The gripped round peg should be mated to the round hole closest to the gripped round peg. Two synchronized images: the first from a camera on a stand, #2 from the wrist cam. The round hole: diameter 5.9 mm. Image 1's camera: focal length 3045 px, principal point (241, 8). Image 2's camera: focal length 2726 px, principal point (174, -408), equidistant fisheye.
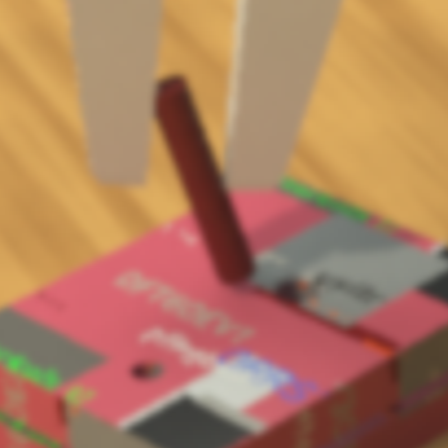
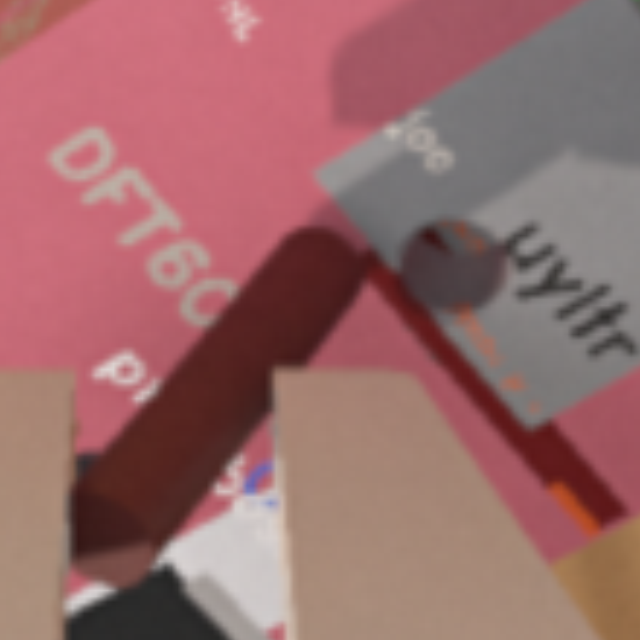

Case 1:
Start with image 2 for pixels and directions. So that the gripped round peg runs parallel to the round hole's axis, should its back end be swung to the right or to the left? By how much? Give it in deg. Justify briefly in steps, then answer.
Tip at (319, 268)
20 mm back along its center line: (166, 459)
If it were straight, that would be at (277, 482)
The difference has a component of 113.6 px to the left
At about 21.07 px/mm, that's 113.6 / 21.07 = 5.4 mm
Its back end leans asin(5.4 / 20) = 16° that way, so its tip points to the right
Final answer: 16° right
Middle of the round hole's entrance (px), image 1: (297, 288)
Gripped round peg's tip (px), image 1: (237, 273)
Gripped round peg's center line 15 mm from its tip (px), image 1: (198, 172)
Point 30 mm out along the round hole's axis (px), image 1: (287, 70)
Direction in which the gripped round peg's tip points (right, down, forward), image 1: [0.31, 0.85, 0.42]
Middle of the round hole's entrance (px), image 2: (454, 272)
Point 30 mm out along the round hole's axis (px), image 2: (415, 611)
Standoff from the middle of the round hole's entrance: 2.3 mm
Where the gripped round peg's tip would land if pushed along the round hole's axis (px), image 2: (323, 247)
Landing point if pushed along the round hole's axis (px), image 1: (238, 289)
